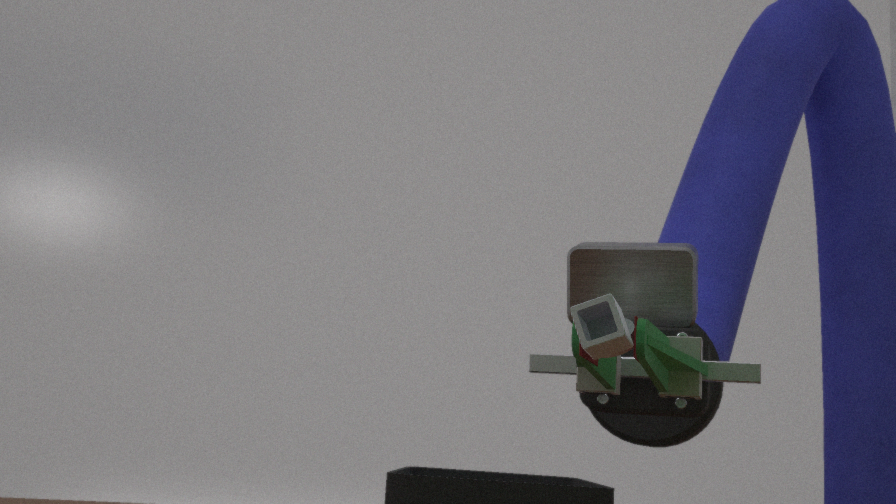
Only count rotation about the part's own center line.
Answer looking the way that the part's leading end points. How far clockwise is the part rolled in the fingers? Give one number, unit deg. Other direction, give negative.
21.0
